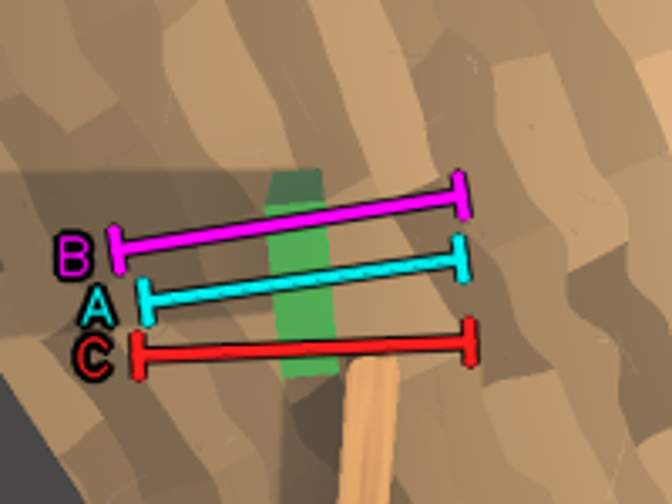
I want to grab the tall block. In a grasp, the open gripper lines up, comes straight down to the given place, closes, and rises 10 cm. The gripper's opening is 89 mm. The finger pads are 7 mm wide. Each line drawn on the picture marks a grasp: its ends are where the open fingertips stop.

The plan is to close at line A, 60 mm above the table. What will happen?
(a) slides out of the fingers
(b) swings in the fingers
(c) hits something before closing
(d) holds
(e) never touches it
d
